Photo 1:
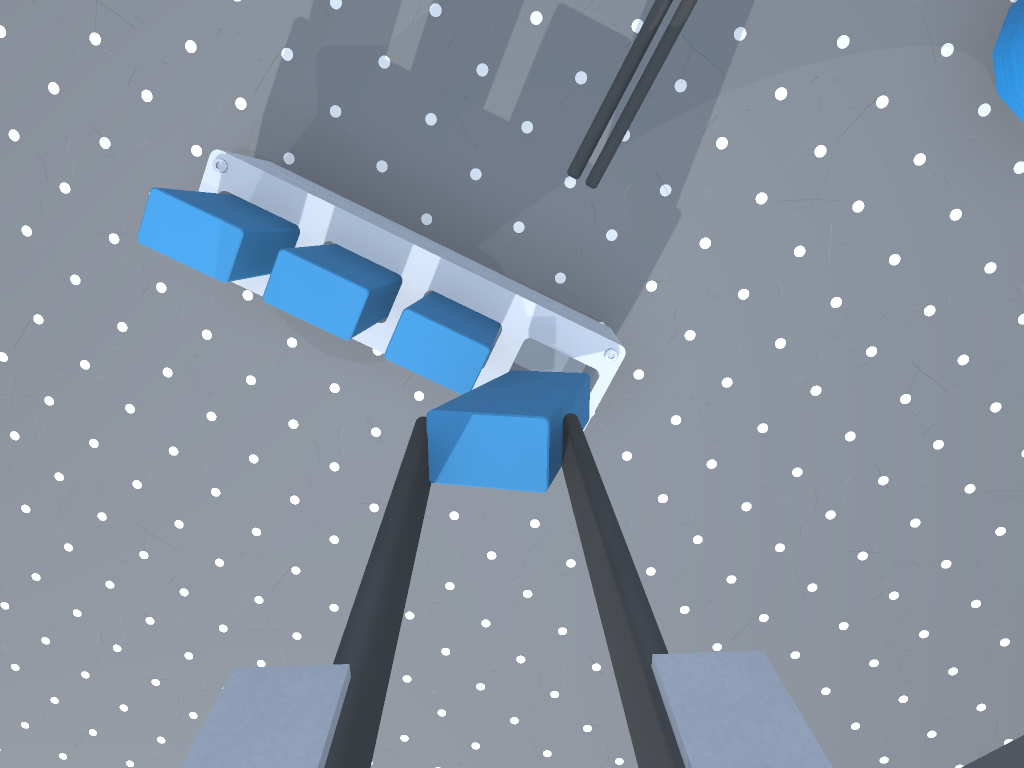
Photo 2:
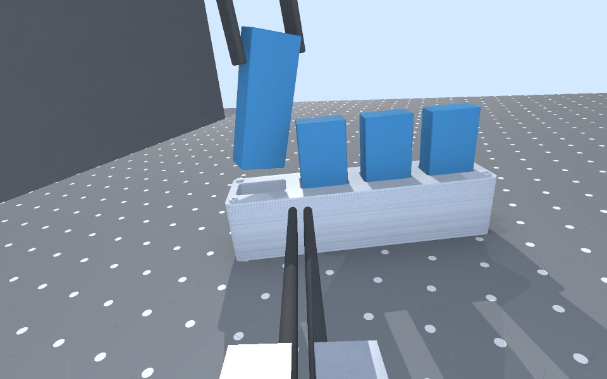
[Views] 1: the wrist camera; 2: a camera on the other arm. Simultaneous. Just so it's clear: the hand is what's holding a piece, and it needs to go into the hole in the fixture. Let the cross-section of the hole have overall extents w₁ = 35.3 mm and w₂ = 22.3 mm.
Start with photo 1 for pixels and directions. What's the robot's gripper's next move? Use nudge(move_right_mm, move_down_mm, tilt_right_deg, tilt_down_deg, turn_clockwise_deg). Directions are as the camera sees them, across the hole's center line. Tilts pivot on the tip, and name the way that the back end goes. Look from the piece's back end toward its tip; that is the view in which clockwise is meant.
nudge(1.7, -3.6, 11, 6, 26)
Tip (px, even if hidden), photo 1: [548, 396]
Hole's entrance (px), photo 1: [552, 377]
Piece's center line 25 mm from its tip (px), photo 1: [535, 407]
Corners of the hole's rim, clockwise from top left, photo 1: [526, 335], [601, 372], [577, 417], [503, 382]
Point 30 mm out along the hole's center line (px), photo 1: [553, 397]
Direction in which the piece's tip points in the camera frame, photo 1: [0.25, -0.14, 0.96]
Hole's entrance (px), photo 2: [261, 187]
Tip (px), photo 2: [258, 164]
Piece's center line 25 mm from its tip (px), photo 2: [262, 129]
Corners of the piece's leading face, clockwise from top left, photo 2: [232, 160], [273, 158], [284, 167], [242, 169]
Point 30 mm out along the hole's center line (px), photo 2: [255, 147]
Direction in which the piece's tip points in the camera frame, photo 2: [-0.15, 0.91, 0.39]
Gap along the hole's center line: 16.3 mm
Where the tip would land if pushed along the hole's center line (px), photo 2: [261, 184]
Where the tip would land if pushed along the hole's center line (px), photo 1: [548, 385]
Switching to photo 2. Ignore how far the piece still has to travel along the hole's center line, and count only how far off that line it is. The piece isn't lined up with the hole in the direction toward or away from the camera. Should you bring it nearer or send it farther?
Nearer
